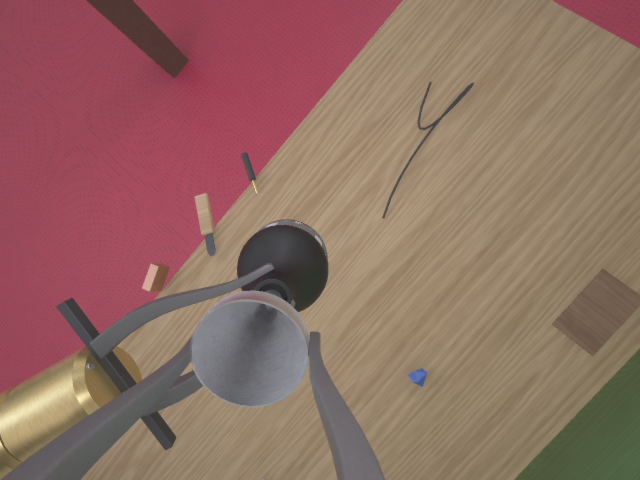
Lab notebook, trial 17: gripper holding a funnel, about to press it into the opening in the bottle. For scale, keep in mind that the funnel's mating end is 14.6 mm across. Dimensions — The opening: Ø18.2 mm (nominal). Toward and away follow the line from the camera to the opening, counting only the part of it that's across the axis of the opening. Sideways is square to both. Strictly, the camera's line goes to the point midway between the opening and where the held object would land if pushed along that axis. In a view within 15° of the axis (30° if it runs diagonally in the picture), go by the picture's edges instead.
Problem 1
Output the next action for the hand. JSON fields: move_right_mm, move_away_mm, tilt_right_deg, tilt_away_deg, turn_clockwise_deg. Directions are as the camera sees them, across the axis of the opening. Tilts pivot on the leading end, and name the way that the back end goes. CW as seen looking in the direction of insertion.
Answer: {"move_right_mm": -0.1, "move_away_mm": -0.5, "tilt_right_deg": 0, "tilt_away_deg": 0, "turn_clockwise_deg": 0}
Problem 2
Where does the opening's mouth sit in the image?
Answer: (272, 297)
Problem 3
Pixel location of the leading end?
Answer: (271, 298)
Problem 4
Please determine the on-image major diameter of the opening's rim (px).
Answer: 31 px
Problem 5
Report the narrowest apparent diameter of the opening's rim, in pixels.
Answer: 29 px
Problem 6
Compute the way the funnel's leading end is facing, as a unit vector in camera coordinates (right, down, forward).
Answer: [0.01, -0.20, 0.98]
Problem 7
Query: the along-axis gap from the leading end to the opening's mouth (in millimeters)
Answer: 0.6 mm
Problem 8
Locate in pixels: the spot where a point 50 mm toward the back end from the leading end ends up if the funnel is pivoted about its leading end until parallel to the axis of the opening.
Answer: (255, 340)
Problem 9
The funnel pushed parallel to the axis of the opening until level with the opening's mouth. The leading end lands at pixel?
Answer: (272, 298)
